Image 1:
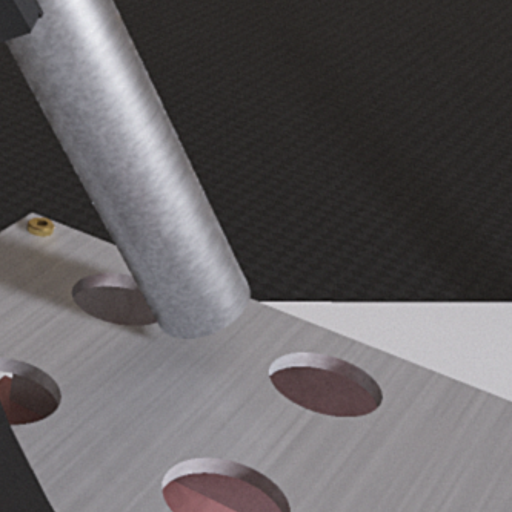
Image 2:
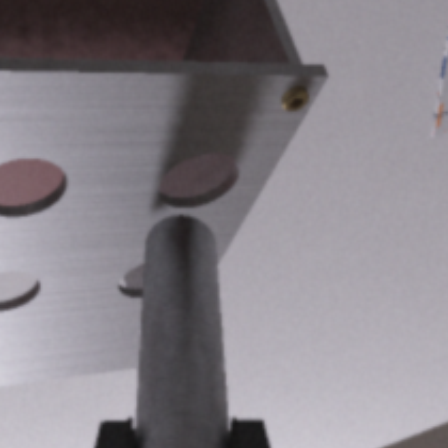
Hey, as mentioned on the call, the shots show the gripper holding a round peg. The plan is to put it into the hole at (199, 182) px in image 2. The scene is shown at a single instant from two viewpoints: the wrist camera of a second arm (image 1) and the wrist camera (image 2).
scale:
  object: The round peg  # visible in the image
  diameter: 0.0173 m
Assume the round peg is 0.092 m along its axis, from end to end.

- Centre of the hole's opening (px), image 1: [121, 298]
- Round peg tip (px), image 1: [203, 305]
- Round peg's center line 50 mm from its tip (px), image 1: [90, 84]
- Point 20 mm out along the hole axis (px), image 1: [139, 206]
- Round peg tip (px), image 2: [180, 247]
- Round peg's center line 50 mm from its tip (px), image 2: [181, 376]
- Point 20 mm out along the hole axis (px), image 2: [224, 257]
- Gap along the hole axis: 6.3 mm
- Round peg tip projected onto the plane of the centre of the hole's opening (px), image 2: [173, 225]
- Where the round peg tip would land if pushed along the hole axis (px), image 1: [196, 334]
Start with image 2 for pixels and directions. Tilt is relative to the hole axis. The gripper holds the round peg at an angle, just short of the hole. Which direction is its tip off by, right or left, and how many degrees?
Right, 8 degrees
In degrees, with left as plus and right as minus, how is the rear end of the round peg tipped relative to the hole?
+8°
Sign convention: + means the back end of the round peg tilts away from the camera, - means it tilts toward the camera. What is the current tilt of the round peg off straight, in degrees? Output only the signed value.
-32
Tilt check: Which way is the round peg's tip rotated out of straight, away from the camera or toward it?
The tip is rotated 32° away from the camera.
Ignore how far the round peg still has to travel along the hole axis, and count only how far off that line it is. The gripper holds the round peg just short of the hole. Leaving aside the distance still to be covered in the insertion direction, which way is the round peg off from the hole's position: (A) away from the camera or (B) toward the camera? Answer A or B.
A
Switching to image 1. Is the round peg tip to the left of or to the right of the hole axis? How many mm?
Right, 14.8 mm
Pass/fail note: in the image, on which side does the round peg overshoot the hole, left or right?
Right
